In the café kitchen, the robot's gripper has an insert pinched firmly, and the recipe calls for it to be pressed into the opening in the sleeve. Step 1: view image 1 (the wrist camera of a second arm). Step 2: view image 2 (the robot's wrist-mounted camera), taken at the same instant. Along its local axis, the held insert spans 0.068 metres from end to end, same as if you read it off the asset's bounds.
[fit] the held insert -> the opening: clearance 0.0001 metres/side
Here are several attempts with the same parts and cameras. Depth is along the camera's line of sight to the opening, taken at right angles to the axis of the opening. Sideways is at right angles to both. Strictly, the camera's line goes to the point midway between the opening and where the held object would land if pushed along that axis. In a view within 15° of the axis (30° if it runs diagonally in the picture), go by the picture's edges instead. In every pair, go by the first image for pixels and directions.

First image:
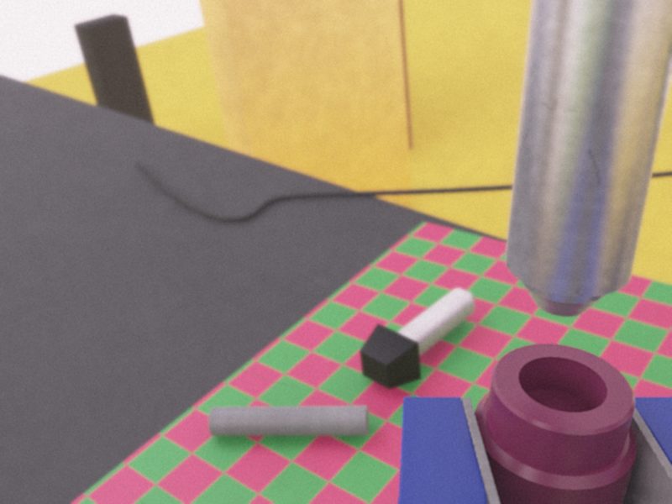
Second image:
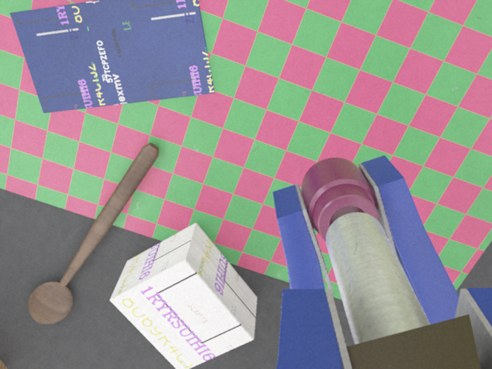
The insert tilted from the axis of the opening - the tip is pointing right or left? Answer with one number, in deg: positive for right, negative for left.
+1
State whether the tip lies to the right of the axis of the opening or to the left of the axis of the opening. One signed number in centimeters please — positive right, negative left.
-0.19

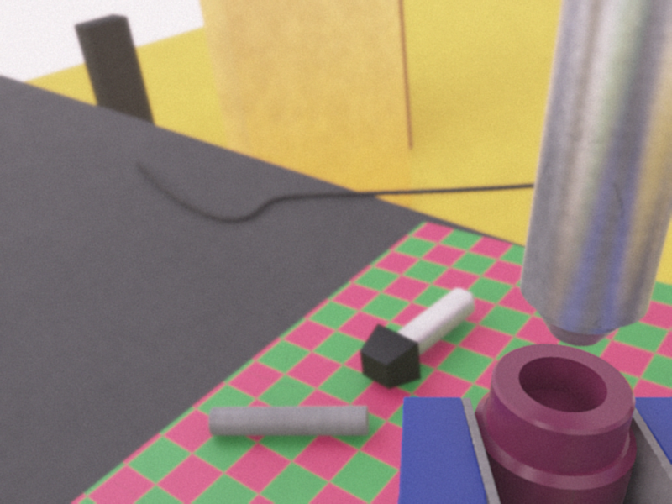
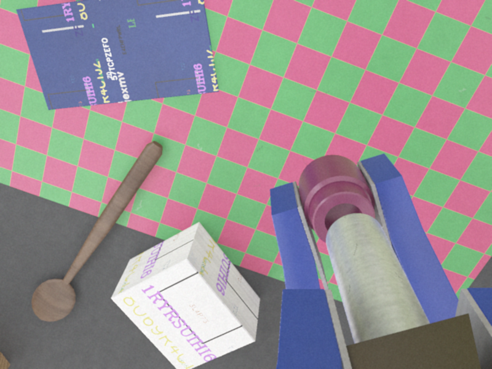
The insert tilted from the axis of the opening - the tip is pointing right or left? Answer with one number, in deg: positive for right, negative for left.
0
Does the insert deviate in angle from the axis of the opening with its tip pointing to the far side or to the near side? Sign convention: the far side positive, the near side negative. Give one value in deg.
0
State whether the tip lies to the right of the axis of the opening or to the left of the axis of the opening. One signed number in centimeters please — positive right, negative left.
+0.03
